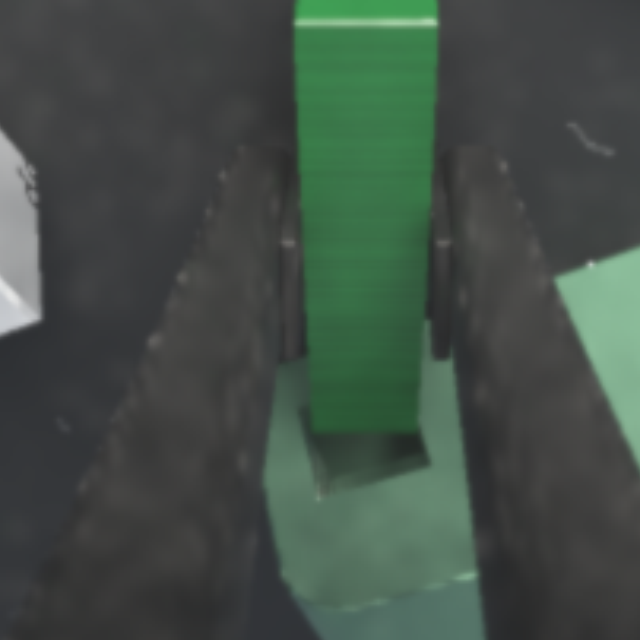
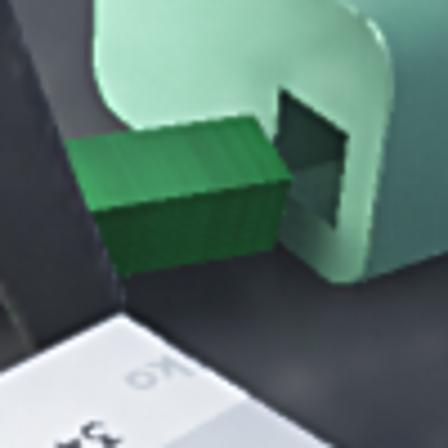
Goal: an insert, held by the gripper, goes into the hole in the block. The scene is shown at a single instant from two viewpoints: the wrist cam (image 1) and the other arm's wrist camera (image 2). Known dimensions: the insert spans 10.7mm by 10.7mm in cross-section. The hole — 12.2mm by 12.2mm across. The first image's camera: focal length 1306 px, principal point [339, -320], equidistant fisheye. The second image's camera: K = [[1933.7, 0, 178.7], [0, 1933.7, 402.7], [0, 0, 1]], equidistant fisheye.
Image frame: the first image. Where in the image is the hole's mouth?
[362, 436]
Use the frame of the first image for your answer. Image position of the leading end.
[365, 392]
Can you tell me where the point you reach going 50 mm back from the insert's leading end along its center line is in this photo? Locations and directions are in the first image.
[366, 37]
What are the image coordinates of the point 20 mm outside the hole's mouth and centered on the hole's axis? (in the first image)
[320, 336]
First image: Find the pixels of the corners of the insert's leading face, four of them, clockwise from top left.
[315, 353], [415, 352], [417, 433], [312, 433]
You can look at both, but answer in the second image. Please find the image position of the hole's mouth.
[308, 157]
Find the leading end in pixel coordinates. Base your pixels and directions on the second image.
[265, 180]
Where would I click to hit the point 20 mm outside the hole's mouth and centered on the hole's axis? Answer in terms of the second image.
[157, 202]
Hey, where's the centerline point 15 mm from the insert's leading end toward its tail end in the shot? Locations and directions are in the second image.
[138, 200]
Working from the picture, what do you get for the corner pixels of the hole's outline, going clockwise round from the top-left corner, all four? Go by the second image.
[279, 85], [349, 133], [336, 230], [269, 179]
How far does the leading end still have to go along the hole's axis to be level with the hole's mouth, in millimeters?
4.2 mm
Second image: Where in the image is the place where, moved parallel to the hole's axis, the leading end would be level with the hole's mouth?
[295, 171]
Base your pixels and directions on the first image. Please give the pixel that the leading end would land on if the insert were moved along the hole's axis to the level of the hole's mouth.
[373, 412]
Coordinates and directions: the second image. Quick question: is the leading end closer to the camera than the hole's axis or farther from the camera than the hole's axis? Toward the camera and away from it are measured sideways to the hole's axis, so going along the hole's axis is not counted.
Farther
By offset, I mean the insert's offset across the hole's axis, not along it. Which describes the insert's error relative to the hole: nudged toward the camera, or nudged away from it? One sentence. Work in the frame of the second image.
It's nudged away from the camera.
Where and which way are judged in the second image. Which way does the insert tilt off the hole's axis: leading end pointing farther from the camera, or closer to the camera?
Closer
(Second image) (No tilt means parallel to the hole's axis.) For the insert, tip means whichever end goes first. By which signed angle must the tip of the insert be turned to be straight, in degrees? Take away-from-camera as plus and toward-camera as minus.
+9°
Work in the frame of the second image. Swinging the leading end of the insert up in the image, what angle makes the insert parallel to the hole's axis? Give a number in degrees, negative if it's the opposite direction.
7
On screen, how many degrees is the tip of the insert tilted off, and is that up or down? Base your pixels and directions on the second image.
7°, down
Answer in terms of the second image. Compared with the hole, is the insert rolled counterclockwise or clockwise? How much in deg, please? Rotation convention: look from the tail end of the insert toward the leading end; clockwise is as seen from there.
Clockwise, 13°
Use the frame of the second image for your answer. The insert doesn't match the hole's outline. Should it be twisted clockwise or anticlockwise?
anticlockwise
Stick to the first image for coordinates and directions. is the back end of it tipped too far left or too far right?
right
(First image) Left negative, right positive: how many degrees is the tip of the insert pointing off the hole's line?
-12°
